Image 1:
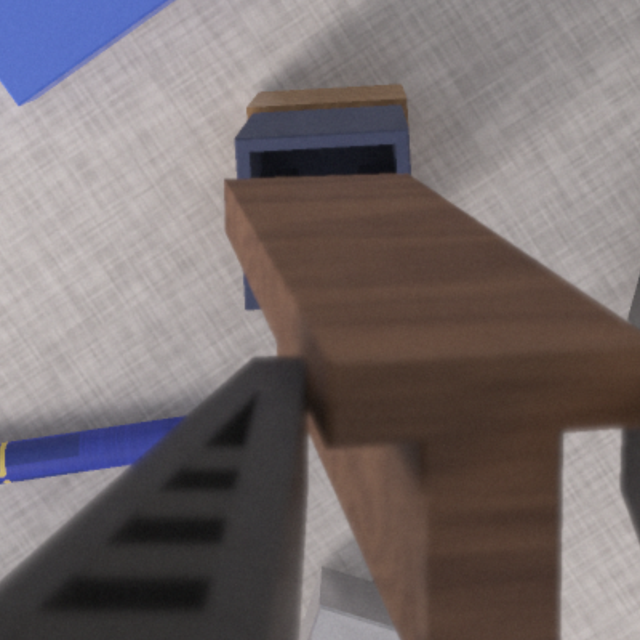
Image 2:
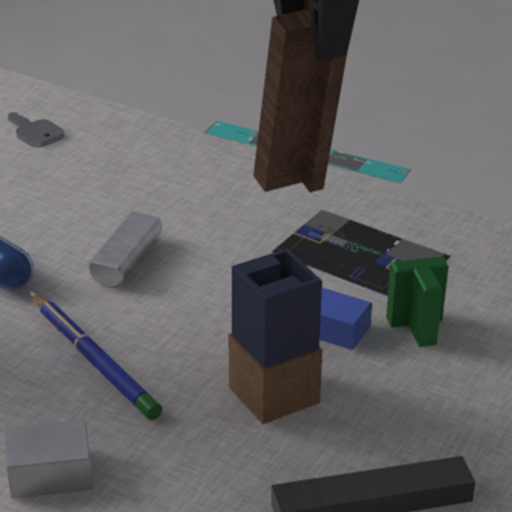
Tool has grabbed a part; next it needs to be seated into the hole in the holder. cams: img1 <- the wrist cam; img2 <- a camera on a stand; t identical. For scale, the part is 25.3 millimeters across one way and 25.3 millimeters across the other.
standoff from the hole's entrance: 49 mm
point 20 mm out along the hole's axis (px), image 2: (277, 235)
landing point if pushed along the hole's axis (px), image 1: (325, 203)
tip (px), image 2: (284, 178)
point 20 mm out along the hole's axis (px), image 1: (323, 244)
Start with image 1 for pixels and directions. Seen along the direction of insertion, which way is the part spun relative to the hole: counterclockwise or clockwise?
It's spun clockwise.
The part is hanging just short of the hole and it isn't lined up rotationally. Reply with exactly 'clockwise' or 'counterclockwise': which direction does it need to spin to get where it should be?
counterclockwise
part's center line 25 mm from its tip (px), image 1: (351, 315)
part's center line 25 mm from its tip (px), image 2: (291, 133)
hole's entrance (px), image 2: (276, 272)
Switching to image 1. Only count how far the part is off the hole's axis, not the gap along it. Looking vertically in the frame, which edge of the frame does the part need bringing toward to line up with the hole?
The bottom edge
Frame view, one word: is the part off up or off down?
up
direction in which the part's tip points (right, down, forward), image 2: [-0.13, 0.62, 0.77]
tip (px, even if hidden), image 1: (317, 267)
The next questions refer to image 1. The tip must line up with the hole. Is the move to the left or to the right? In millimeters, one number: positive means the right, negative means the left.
0
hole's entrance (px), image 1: (326, 220)
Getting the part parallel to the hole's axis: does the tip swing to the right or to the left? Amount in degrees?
right, 11°
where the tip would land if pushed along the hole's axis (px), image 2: (282, 270)
